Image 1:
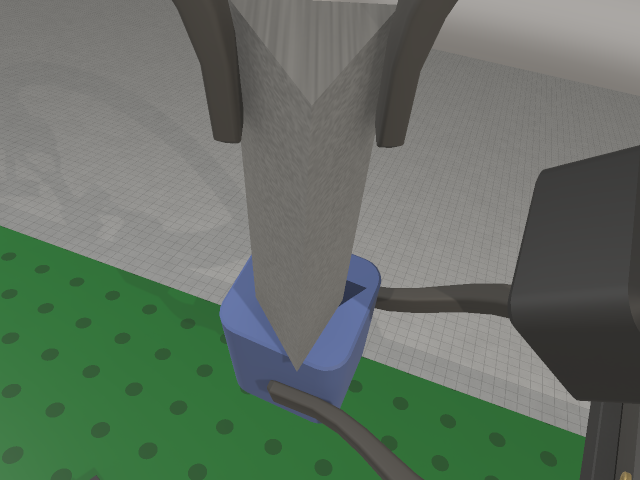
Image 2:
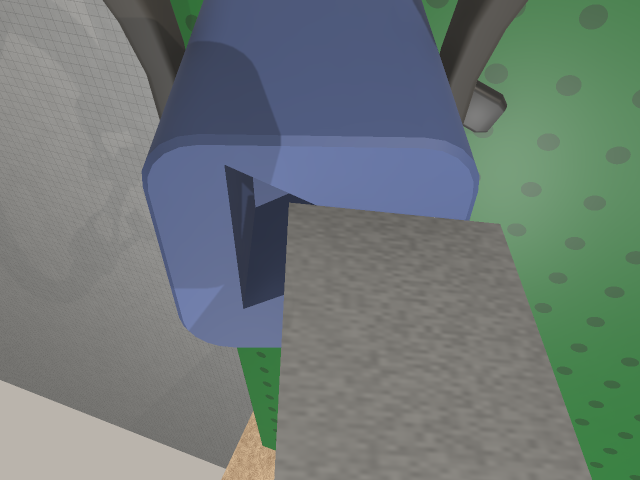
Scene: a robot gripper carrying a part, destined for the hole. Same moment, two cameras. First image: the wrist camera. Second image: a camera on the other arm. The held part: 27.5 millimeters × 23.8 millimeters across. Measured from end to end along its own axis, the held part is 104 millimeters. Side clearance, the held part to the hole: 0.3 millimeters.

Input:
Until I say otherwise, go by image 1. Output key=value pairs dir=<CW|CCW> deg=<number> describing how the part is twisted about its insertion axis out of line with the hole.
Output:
dir=CCW deg=23.3
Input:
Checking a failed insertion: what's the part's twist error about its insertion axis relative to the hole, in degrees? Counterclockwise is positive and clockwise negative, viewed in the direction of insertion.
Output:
23.3°
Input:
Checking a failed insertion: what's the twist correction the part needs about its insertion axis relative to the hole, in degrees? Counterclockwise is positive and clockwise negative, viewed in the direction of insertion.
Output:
-23.3°
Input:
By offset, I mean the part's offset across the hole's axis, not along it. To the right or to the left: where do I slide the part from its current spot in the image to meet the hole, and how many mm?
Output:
To the right, 5.3 mm
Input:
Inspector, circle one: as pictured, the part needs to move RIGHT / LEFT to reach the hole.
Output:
Right
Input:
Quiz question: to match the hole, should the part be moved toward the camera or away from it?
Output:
Away from it
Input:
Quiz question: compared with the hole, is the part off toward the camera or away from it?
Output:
Toward it
